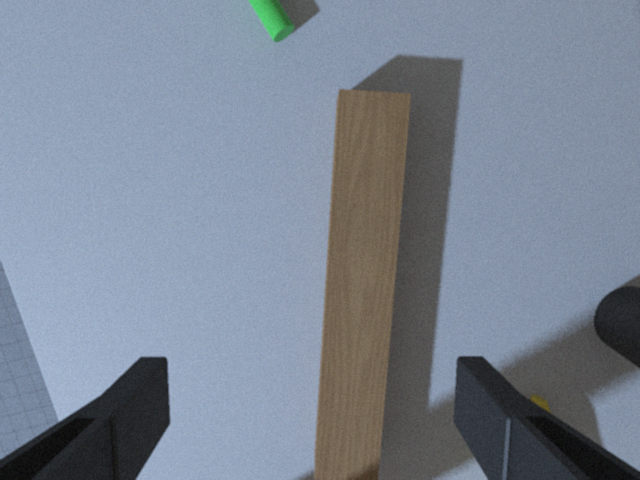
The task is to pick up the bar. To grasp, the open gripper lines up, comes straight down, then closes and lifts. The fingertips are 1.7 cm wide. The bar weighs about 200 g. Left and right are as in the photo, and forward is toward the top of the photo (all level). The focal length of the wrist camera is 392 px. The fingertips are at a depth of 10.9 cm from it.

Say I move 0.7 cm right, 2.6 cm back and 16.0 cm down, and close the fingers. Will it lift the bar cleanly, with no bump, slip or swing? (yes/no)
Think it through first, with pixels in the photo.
Open fingertips: [266, 308] and [380, 308]
Their height above the table: 1.6 cm
Way in: a finger hits the bar at [385, 300].
Answer: no

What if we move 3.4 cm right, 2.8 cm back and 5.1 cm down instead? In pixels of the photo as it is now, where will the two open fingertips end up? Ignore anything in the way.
[301, 391] and [490, 390]

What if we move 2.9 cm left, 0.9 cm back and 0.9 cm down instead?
[85, 403] and [348, 402]

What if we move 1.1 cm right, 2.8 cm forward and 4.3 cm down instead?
[237, 261] and [445, 261]
